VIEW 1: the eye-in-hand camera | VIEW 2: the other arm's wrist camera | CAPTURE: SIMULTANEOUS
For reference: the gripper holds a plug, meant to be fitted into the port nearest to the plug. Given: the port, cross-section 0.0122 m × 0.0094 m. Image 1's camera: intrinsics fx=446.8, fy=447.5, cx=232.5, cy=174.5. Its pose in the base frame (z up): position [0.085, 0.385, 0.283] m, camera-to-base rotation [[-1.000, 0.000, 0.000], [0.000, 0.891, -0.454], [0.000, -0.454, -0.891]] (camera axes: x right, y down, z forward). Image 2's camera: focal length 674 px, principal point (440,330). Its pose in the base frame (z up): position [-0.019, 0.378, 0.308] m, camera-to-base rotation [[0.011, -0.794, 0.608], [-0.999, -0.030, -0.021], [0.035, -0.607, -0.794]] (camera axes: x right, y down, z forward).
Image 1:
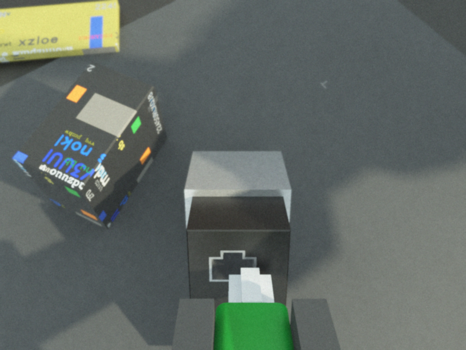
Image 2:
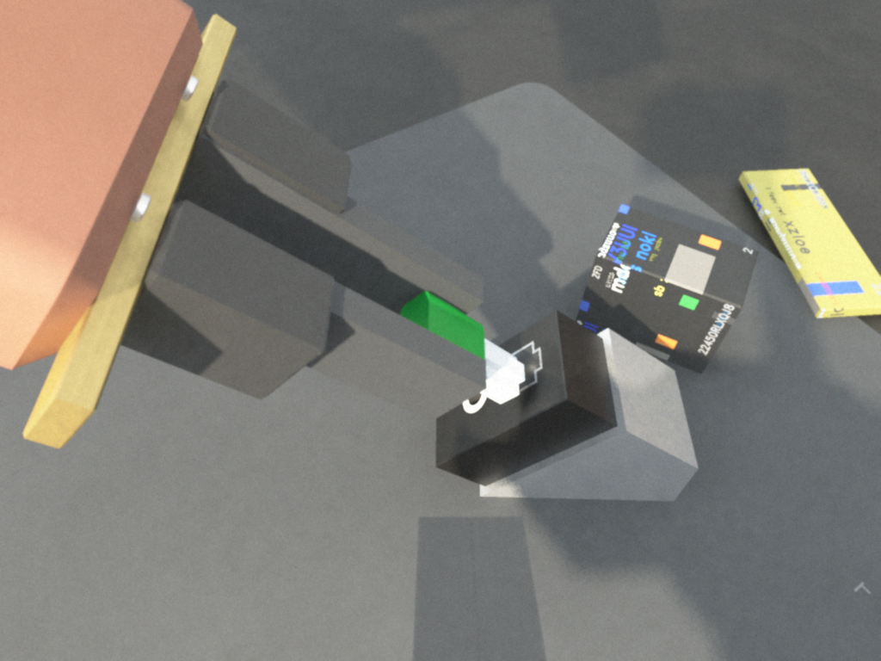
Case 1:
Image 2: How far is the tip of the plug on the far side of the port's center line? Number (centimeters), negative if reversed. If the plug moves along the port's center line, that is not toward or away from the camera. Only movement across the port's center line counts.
-0.17

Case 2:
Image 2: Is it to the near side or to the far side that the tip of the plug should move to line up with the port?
Far side

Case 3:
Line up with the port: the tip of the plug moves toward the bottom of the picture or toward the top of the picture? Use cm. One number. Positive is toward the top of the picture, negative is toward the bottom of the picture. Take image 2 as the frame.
0.50

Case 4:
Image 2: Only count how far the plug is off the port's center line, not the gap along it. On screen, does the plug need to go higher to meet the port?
Yes
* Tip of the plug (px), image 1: (249,284)
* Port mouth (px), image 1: (232,269)
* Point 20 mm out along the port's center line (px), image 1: (232,318)
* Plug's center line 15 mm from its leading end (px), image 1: (251,319)
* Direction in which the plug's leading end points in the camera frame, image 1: [0.00, -0.37, 0.93]
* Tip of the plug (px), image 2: (509,381)
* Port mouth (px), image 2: (523,367)
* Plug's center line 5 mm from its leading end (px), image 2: (496,373)
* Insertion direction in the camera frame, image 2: [0.76, 0.40, 0.51]
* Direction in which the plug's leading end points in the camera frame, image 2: [0.73, 0.43, 0.54]
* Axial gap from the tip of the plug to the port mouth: 0.37 cm
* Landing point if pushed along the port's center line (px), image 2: (518,385)
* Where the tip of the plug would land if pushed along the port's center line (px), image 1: (249,276)
